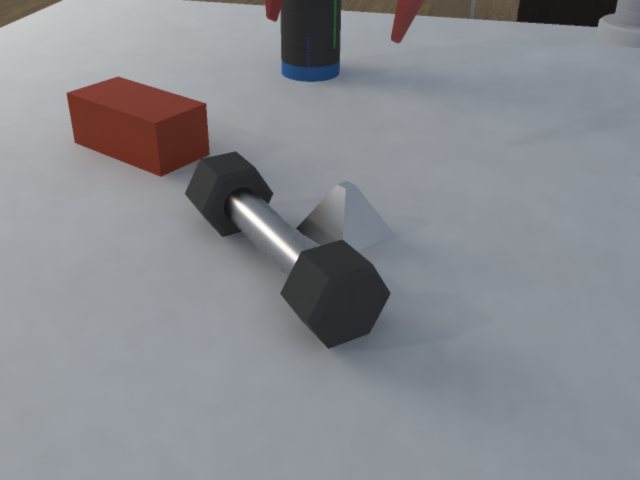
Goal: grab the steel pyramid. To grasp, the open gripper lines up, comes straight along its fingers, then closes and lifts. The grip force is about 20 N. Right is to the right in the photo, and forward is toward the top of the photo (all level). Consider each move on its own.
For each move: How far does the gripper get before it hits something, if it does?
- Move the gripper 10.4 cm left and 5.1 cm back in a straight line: All the way
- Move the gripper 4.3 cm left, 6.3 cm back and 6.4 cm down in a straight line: All the way
